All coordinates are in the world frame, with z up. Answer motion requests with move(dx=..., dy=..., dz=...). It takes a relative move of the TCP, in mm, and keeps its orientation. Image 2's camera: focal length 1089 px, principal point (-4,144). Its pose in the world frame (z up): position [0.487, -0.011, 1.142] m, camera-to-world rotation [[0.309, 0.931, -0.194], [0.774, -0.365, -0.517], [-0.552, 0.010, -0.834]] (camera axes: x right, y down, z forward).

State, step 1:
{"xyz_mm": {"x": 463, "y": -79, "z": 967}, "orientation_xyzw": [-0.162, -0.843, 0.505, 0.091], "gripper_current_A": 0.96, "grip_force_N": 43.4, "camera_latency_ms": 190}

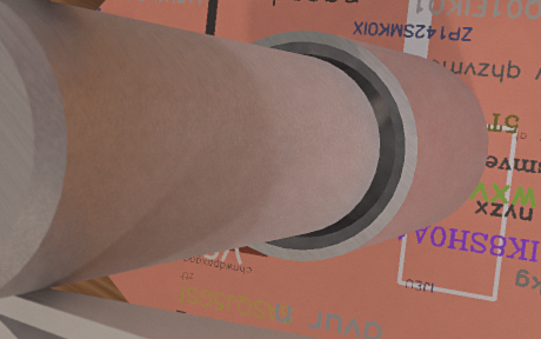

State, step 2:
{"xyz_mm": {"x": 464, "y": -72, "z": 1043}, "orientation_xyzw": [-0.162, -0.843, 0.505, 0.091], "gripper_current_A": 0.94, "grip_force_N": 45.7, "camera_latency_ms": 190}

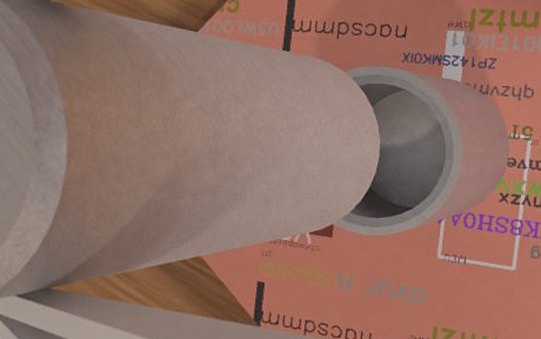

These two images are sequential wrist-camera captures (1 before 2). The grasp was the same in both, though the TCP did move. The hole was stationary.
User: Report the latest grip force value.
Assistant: 45.7 N
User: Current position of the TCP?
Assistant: {"x": 464, "y": -72, "z": 1043}
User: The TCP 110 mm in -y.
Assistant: move(dx=0, dy=-110, dz=0)
